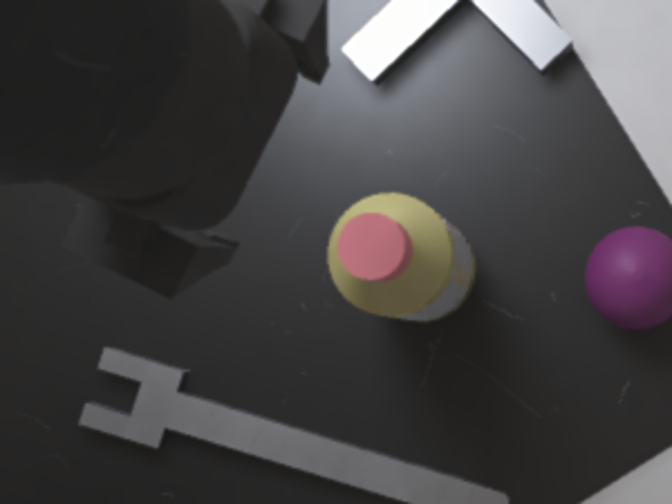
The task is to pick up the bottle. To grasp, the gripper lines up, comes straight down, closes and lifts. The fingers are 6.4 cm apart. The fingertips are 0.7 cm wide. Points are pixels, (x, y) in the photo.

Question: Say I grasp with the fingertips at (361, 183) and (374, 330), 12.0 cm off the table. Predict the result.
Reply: It's held firmly, and lifts cleanly.
